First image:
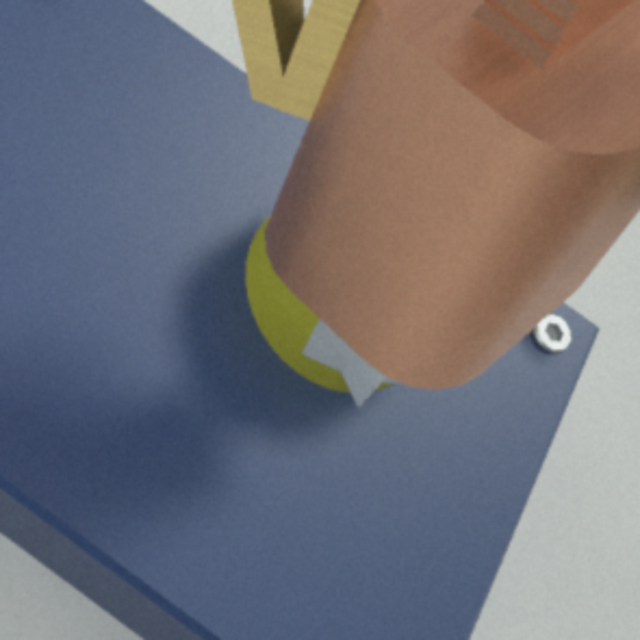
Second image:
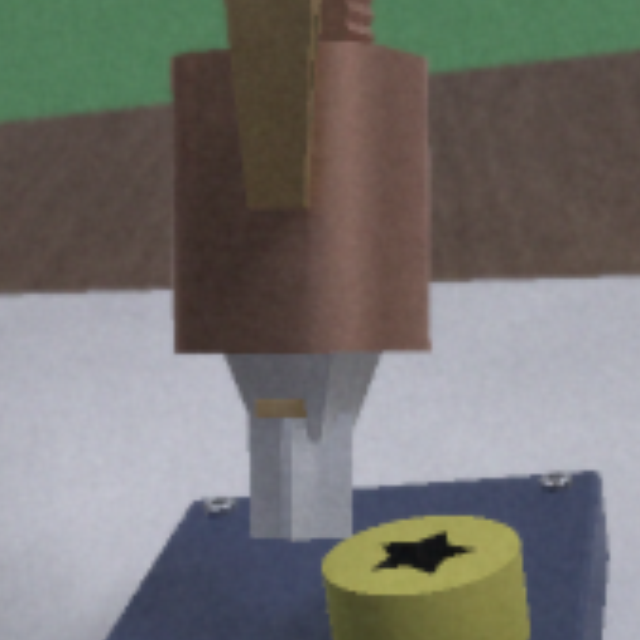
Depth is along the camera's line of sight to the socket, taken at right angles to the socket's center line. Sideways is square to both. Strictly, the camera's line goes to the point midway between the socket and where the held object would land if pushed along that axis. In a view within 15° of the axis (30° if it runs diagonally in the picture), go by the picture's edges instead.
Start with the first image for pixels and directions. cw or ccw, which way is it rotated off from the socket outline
cw

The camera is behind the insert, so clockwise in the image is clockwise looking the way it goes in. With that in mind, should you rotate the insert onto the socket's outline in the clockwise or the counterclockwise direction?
Rotate it in the counterclockwise direction.

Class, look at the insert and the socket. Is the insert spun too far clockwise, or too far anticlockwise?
clockwise

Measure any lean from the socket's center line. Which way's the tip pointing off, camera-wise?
Away from the camera.

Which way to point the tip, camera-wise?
Toward the camera.

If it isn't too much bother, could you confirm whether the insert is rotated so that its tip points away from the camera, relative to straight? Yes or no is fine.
Yes

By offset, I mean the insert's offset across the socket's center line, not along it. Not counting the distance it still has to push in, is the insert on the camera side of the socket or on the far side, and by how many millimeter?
On the camera side, 10.5 mm.

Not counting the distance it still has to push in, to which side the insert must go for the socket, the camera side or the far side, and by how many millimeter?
To the far side, 10.5 mm.

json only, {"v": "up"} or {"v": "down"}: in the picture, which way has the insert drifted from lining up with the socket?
{"v": "down"}

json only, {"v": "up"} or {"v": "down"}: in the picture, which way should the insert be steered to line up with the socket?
{"v": "up"}

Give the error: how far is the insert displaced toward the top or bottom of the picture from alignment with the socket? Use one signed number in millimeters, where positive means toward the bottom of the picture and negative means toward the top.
+6.3 mm

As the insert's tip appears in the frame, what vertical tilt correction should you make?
Tip tilted up

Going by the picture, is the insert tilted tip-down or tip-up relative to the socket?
tip-down
